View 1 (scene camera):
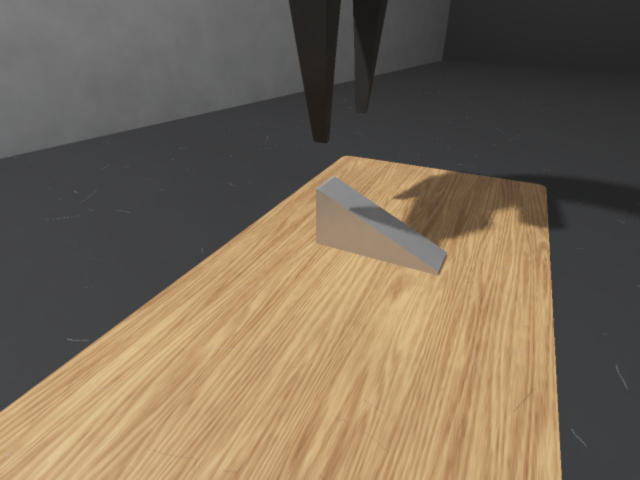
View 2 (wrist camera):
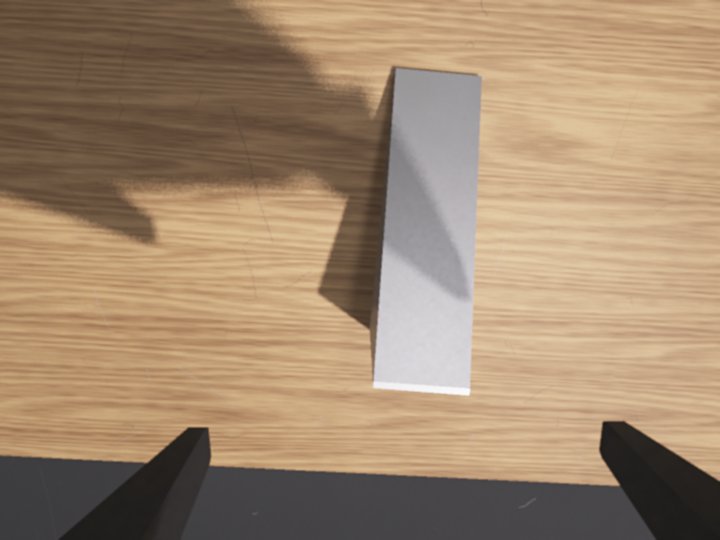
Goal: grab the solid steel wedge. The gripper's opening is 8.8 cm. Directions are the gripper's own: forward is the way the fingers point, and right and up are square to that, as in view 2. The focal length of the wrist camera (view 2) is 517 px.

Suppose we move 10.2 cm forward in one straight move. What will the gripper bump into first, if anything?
The table

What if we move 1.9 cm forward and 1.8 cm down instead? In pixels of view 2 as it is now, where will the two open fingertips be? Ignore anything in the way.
(235, 461) and (561, 456)

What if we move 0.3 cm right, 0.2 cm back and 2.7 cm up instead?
(208, 331) and (630, 324)

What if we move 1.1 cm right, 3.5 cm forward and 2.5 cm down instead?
(285, 445) and (575, 441)

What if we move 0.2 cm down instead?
(210, 448) and (599, 442)

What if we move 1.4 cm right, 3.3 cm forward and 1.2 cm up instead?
(288, 334) and (602, 330)

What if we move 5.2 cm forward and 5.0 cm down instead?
(263, 481) and (517, 477)

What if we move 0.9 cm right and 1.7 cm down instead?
(255, 504) and (631, 499)

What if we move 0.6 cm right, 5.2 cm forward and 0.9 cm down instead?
(273, 371) and (542, 367)
